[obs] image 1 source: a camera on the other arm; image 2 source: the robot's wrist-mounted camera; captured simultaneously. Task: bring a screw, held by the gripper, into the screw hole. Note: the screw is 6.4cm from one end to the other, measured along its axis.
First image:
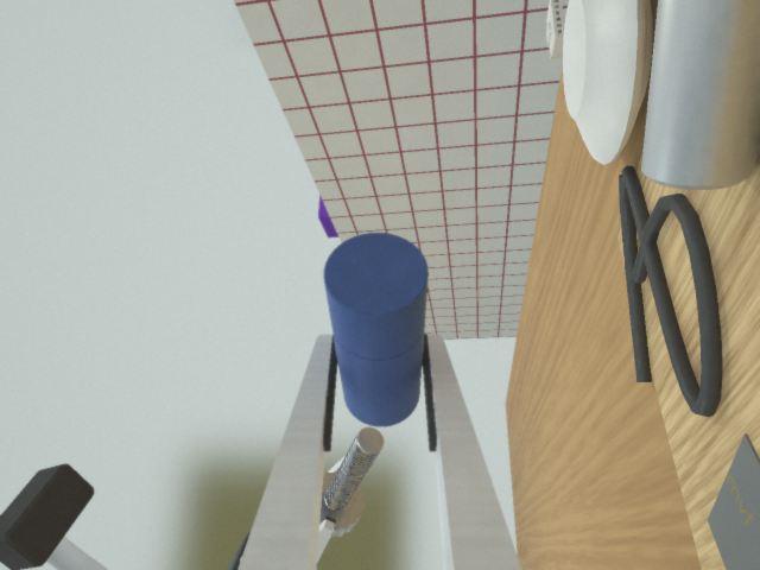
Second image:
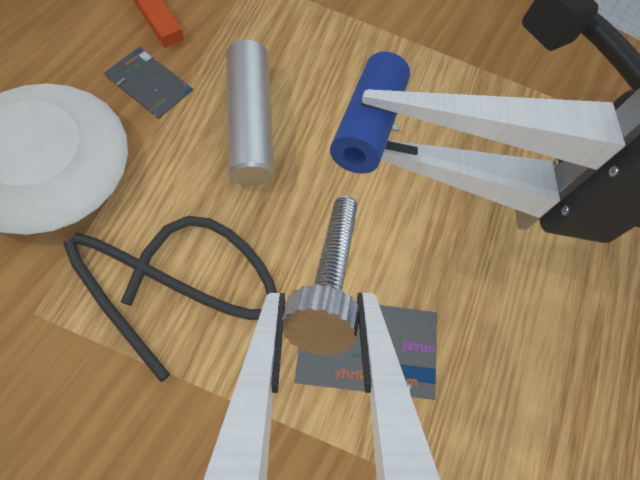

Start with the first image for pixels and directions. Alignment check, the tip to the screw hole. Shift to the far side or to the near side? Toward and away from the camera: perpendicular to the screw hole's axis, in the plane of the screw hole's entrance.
far side

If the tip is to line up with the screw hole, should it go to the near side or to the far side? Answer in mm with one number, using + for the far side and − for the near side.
+4

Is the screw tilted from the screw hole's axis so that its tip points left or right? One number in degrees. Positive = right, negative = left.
+17

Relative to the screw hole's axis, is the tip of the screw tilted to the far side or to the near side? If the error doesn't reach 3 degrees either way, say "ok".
far side

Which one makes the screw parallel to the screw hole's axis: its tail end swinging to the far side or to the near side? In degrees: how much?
far side, 4 degrees

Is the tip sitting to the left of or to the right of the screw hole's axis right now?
left
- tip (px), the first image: (370, 439)
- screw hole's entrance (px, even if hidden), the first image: (381, 390)
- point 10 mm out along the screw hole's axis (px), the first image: (382, 405)
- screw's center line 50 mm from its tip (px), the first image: (338, 495)
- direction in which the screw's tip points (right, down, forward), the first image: [0.27, -0.64, -0.72]
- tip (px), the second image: (345, 204)
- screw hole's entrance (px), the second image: (354, 156)
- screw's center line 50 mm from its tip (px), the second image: (325, 298)
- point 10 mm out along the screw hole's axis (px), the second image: (347, 172)
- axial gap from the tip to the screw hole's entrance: 29 mm
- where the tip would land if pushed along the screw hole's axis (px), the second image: (365, 153)
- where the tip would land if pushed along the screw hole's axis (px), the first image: (366, 402)

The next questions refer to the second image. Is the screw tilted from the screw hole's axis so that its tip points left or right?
left
